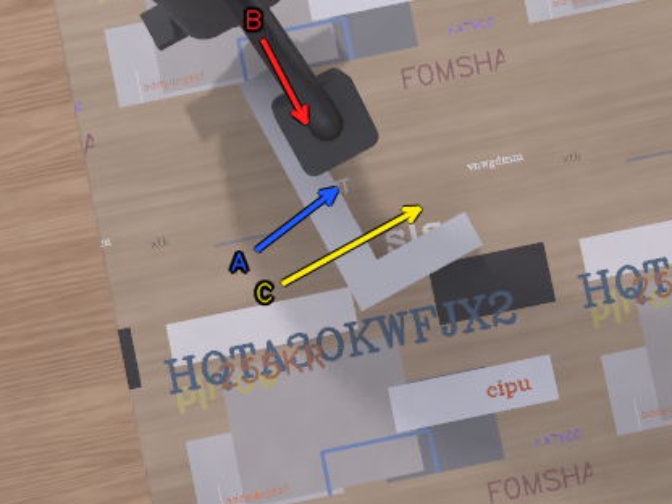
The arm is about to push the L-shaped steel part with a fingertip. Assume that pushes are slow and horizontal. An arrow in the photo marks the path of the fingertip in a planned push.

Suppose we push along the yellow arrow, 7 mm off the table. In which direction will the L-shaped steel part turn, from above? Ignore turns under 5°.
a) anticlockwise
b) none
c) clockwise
a
